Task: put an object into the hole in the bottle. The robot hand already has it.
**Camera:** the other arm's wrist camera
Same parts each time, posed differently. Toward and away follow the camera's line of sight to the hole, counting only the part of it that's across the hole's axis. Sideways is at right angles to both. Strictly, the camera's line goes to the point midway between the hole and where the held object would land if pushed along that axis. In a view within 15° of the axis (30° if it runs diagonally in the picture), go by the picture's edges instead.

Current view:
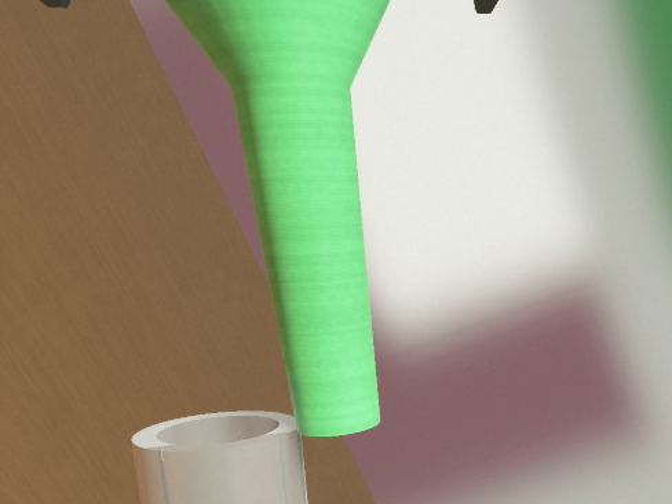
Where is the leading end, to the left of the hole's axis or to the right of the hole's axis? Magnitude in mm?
Right, 14 mm
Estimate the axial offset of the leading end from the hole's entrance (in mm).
0 mm

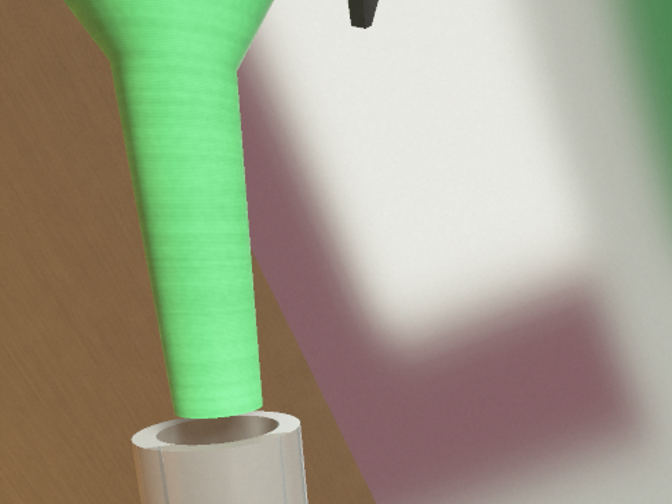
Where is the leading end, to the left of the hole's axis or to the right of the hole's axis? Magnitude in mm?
0 mm
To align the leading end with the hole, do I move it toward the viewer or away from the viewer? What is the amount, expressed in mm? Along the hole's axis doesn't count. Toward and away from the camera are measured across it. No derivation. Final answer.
0 mm
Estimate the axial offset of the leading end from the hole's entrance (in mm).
3 mm

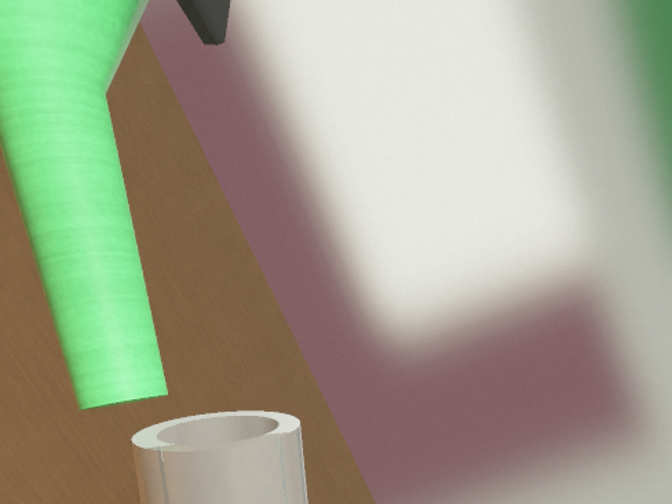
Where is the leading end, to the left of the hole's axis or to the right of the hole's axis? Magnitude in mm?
Left, 10 mm
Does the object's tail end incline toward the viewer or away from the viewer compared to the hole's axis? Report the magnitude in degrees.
Away, 13°
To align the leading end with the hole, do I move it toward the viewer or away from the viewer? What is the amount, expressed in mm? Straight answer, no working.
Toward, 9 mm
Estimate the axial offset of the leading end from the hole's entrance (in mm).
3 mm

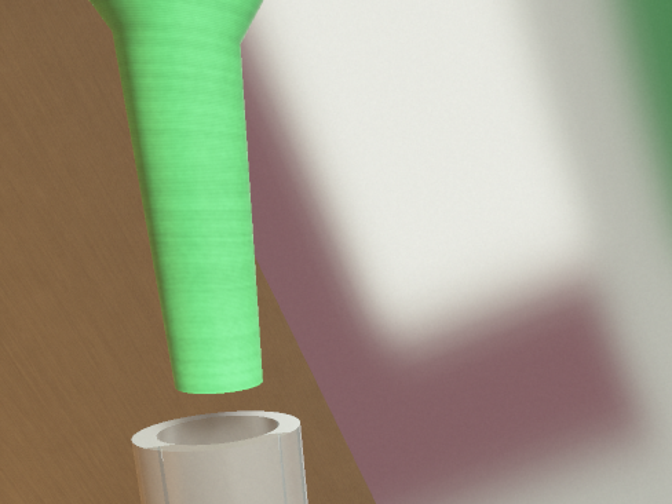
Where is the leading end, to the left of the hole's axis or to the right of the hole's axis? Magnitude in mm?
Right, 1 mm
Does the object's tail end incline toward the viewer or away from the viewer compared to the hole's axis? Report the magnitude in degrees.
Toward, 3°
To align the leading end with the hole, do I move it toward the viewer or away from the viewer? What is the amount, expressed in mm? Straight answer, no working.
Toward, 2 mm
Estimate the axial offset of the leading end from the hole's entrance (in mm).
5 mm

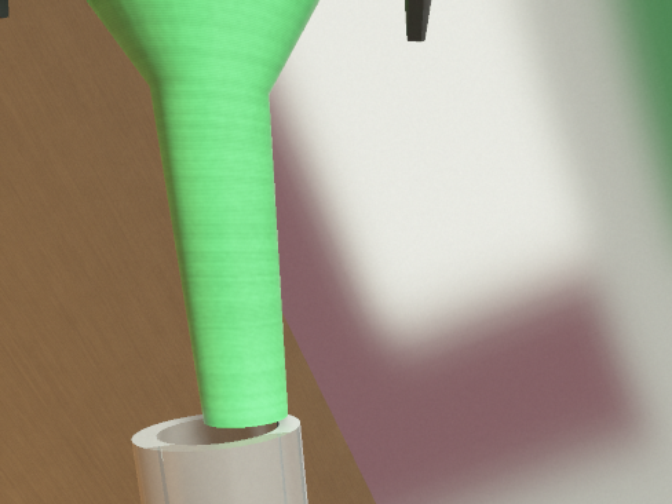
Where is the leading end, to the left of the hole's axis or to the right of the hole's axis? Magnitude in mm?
Right, 3 mm
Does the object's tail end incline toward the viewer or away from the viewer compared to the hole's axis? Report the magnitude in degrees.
0°
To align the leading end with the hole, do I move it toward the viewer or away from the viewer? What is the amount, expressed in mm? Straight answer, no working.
Toward, 2 mm
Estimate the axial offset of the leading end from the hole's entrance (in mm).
1 mm

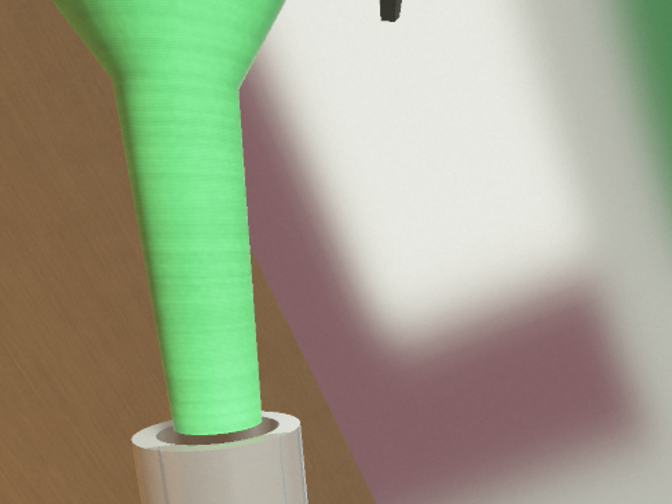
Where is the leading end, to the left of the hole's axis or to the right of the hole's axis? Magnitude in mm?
0 mm
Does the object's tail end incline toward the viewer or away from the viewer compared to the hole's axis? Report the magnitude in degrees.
0°
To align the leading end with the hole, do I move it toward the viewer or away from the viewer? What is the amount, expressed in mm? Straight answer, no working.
0 mm
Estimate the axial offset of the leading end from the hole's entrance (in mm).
1 mm

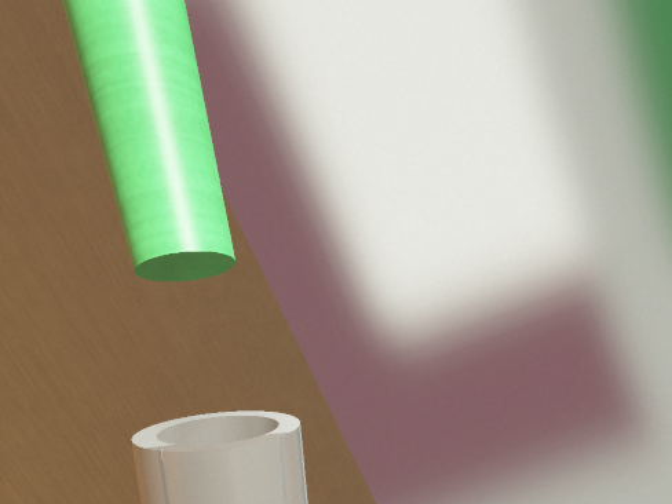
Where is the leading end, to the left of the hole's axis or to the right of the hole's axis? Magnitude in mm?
Left, 1 mm
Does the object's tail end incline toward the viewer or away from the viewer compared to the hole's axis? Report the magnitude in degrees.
Away, 21°
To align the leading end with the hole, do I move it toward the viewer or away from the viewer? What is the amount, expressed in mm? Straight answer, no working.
Away, 7 mm
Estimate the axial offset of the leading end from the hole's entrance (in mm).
20 mm

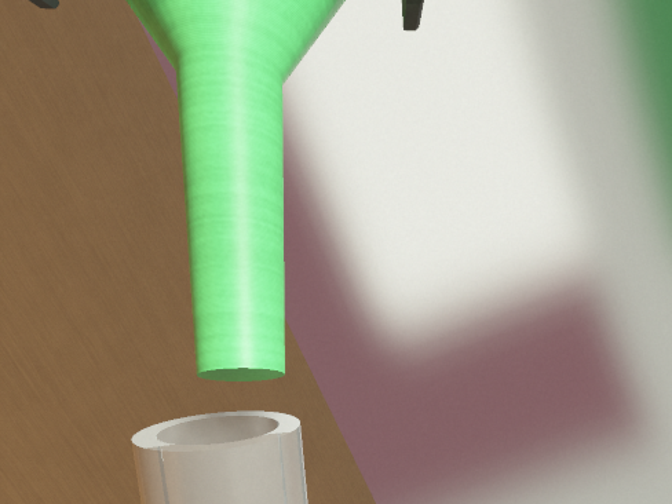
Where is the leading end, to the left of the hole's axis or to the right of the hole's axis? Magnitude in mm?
Right, 3 mm
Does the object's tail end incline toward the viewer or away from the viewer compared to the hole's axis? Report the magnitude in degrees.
Away, 20°
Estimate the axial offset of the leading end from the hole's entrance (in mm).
7 mm
